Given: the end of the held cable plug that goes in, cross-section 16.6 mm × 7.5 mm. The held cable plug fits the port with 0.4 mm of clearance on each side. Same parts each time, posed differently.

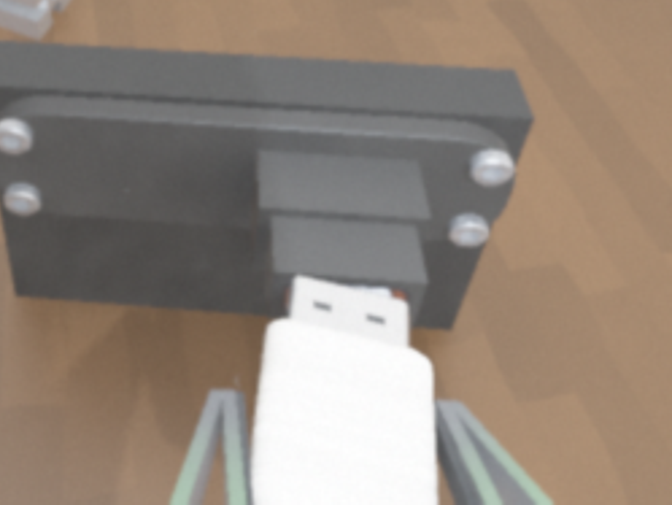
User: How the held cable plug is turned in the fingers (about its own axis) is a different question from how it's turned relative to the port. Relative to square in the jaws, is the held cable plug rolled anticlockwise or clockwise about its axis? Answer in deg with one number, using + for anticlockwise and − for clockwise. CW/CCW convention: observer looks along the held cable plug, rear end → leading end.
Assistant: -0.3

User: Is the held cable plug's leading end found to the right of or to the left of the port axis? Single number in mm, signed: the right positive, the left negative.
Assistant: +0.3

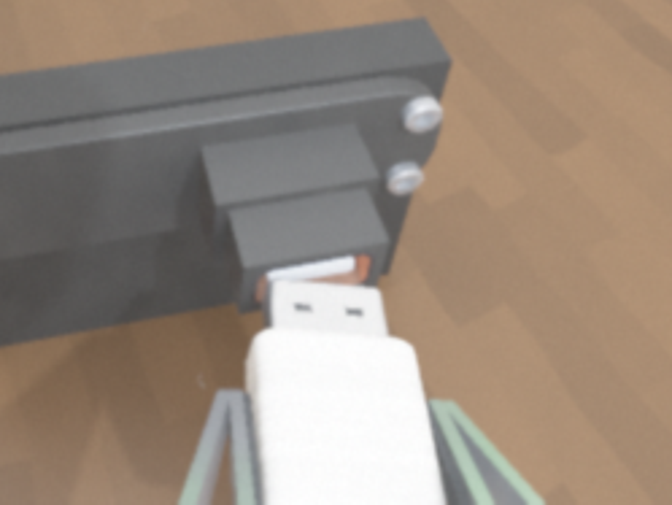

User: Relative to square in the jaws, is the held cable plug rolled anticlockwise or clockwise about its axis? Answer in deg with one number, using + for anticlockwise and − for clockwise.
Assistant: -4.8

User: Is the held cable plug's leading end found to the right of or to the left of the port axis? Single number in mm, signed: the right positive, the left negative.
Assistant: +0.1

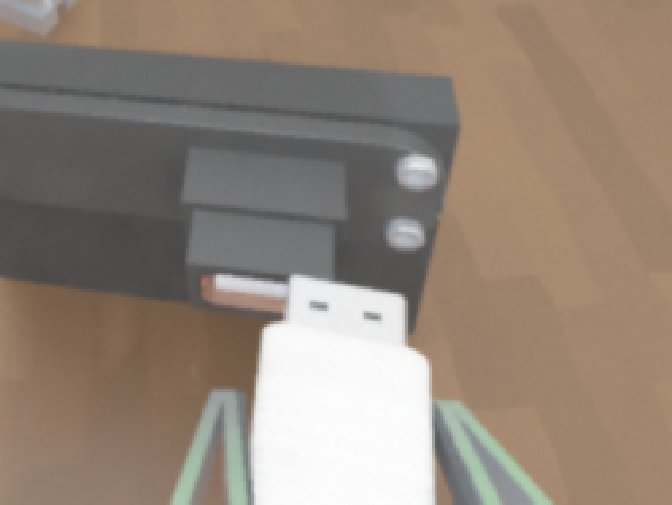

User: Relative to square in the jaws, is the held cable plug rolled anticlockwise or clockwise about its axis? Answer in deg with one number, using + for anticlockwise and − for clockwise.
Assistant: +4.4

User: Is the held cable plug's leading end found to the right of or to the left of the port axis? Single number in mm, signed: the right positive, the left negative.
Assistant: +12.9

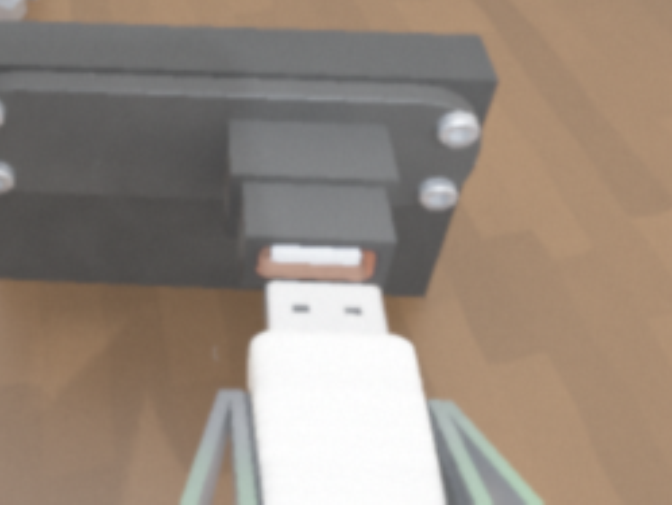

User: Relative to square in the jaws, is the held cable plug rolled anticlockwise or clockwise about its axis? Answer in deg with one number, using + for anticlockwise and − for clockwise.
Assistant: 0.0

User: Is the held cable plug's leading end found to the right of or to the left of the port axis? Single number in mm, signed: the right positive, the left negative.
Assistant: 0.0

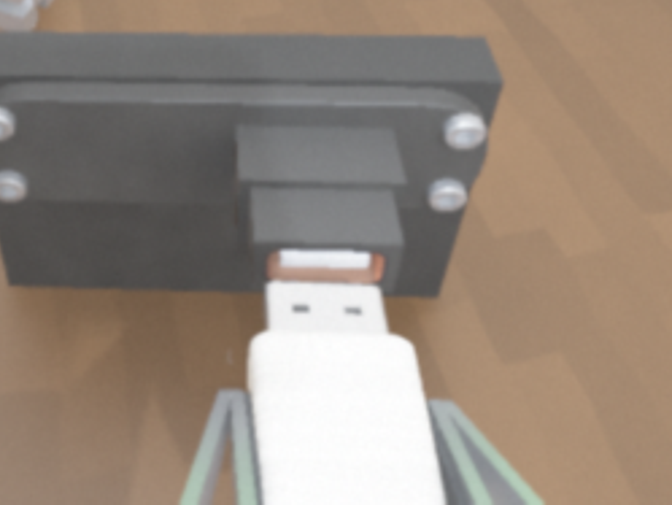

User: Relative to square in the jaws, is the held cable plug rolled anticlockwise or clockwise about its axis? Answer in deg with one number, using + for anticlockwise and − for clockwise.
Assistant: 0.0

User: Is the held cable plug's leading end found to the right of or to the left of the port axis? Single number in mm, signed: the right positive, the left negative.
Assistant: -1.3

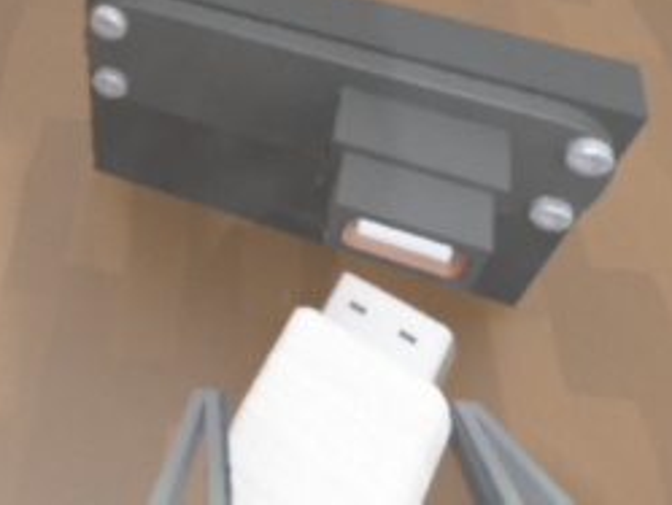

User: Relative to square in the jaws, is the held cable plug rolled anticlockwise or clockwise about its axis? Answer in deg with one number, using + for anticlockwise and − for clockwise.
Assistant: +19.5

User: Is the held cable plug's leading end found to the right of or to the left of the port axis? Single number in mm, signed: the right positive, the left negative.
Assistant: 0.0

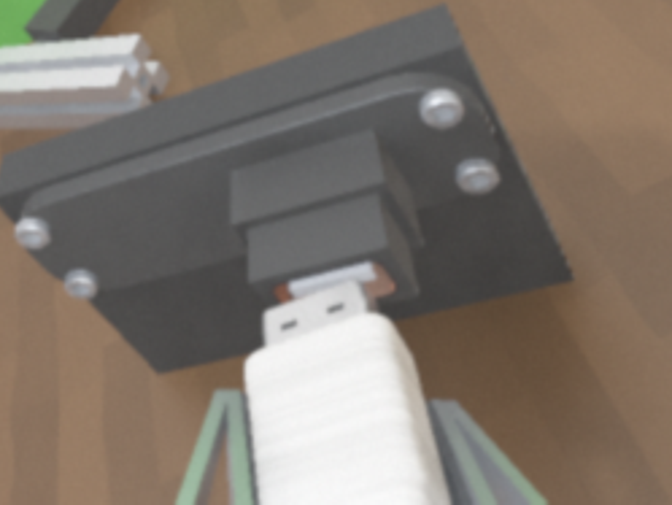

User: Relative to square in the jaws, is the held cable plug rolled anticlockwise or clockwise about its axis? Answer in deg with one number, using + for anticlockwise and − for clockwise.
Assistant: +30.1

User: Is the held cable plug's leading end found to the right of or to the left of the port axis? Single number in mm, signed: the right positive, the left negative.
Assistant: -2.4

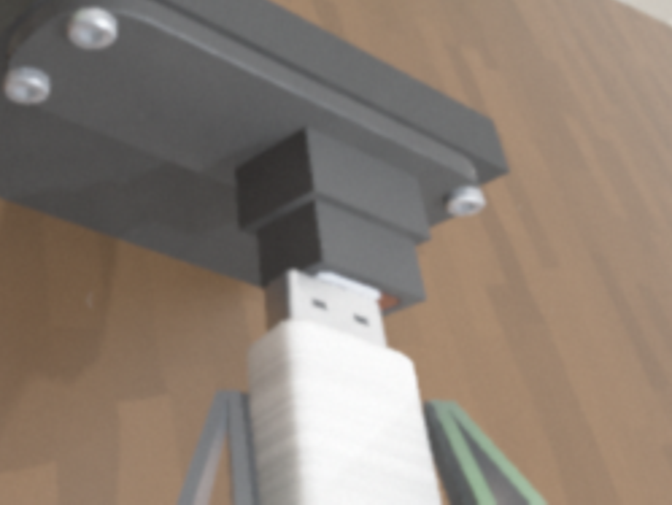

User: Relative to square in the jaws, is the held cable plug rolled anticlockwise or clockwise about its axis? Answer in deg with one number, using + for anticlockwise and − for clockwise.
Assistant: -30.2

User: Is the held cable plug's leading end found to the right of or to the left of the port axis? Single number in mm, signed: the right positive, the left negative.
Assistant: -3.5
